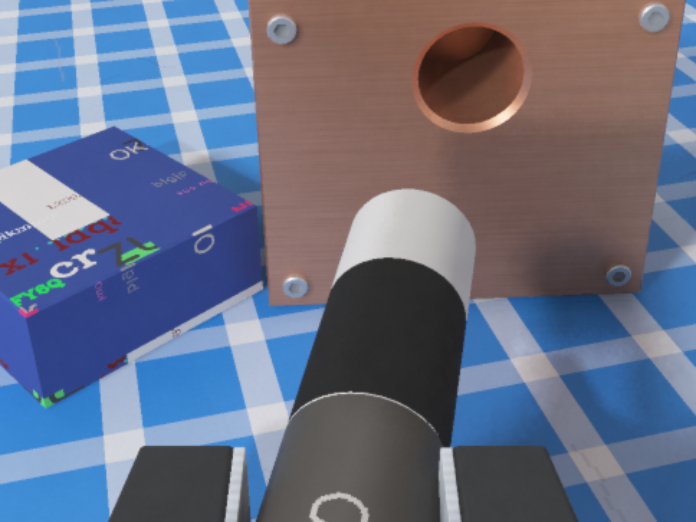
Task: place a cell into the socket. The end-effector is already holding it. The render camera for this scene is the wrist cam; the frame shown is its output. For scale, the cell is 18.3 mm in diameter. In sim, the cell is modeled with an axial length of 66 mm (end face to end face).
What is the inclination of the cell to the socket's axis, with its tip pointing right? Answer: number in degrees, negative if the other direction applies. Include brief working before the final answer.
Tip at [412, 242]
30 mm back along its center line: [381, 379]
If it were straight, that would be at [436, 379]
The difference has a component of 52.4 px left
At about 8.32 px/mm, that's 52.4 / 8.32 = 6.3 mm
Its tail end leans asin(6.3 / 30) = 12° that way, so its tip points right
Final answer: 12

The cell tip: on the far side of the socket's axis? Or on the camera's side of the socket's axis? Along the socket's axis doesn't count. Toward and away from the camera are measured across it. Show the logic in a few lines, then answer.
Tip at [412, 242], socket at [471, 79]
Gap along the axis ≈ 41.1 mm
Pushed straight in, it lands at [391, 117]
Its miss has a component of 16.0 px away from the camera
Scale that way ≈ 5.05 px/mm
Offset = 16.0 / 5.05 = 3.2 mm
Final answer: Far side

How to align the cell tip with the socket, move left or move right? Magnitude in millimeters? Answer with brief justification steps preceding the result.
Tip at [412, 242], socket at [471, 79]
Gap along the axis ≈ 41.1 mm
Pushed straight in, it lands at [391, 117]
Its miss has a component of 87.7 px left
Scale that way ≈ 5.64 px/mm
Offset = 87.7 / 5.64 = 15.5 mm
Final answer: Right, 15.5 mm
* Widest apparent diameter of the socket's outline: 108 px
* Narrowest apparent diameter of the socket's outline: 96 px
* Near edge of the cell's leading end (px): [397, 188]
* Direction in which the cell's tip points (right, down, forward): [0.19, -0.50, 0.84]
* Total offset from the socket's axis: 15.9 mm
